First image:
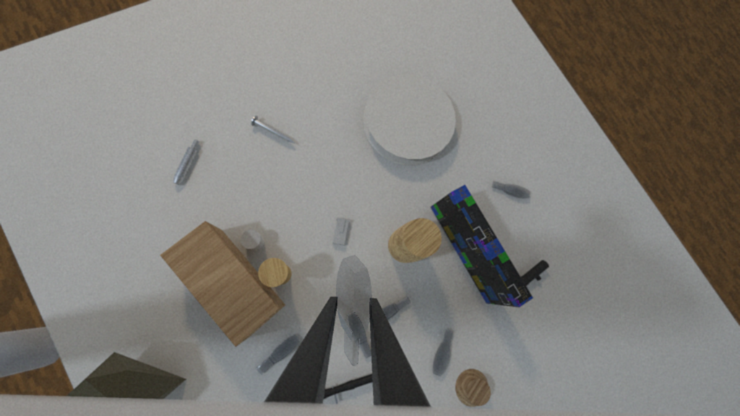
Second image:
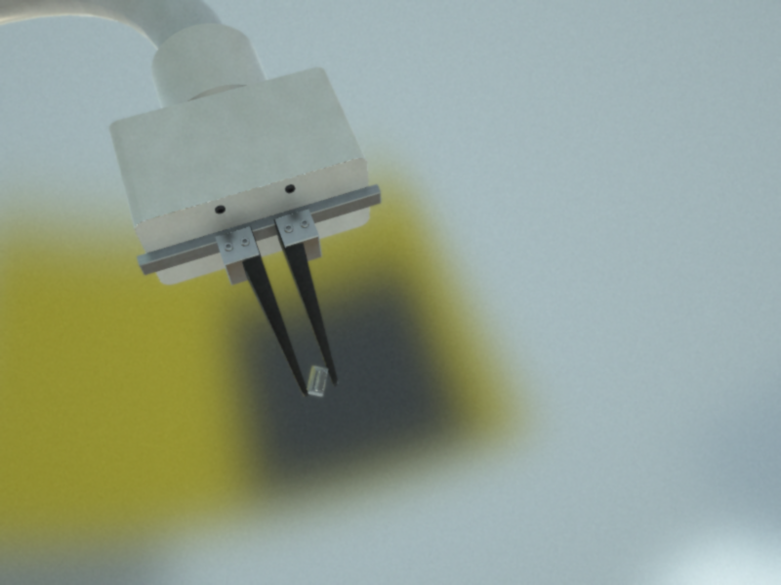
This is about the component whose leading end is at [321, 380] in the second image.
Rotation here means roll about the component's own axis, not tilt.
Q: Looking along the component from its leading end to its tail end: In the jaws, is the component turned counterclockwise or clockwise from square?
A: Clockwise

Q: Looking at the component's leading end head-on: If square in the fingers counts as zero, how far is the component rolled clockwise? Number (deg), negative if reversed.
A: 31
